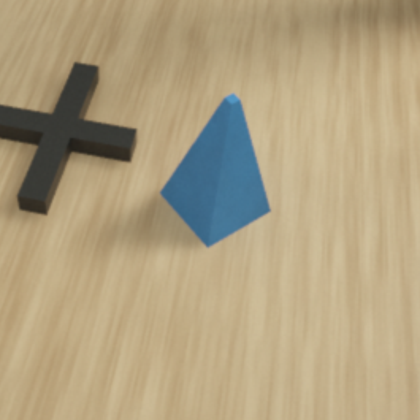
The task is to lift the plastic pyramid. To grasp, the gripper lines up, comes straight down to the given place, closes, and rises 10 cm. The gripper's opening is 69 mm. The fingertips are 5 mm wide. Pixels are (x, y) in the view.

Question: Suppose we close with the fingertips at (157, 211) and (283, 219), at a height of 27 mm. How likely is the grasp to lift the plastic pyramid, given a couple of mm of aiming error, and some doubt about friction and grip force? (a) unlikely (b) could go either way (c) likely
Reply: a
